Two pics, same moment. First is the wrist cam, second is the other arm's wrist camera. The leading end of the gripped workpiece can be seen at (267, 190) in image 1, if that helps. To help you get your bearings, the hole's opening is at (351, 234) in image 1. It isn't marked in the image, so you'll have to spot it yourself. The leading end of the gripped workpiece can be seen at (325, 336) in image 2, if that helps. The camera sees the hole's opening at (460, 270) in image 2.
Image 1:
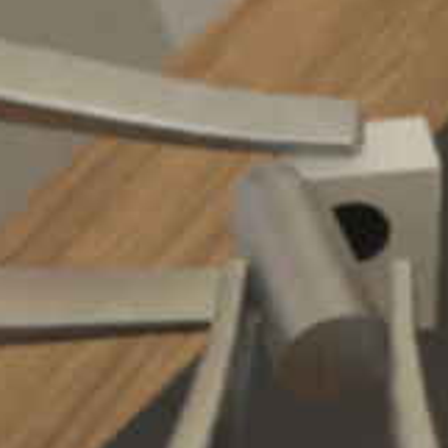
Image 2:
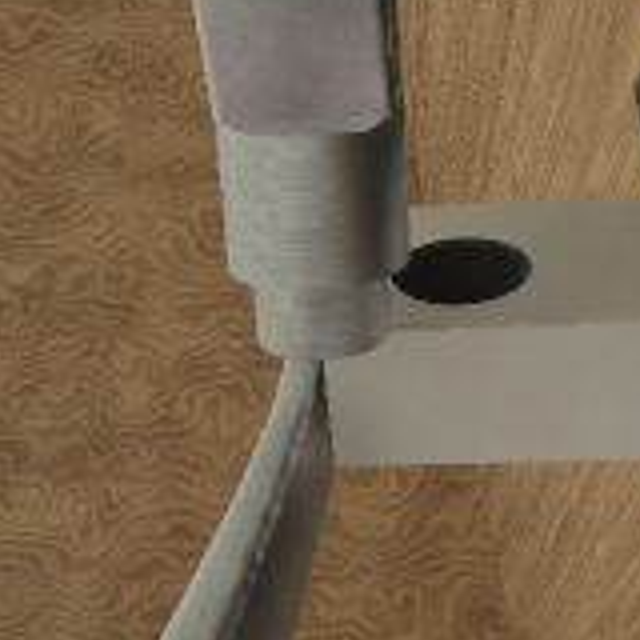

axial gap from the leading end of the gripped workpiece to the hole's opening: 1 mm
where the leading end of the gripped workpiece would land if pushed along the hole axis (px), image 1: (266, 186)
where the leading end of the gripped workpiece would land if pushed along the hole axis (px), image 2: (326, 347)
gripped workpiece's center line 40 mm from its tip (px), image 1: (331, 349)
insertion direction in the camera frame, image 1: [-0.05, -0.57, 0.82]
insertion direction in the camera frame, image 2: [0.06, 0.91, 0.42]
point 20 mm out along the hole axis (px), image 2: (449, 87)
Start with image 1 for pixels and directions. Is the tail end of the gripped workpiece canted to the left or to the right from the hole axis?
right
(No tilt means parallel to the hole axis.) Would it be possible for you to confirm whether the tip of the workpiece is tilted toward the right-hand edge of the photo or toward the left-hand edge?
It is tilted toward the left-hand edge.
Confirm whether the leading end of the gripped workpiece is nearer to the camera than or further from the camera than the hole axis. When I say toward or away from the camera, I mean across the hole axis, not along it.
nearer
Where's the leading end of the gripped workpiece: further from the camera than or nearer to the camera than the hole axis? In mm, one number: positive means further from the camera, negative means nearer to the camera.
-13
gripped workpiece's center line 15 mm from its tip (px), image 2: (314, 182)
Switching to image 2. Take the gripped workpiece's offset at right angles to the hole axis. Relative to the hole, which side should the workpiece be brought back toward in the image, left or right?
Right
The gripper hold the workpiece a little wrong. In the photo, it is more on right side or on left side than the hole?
Left side
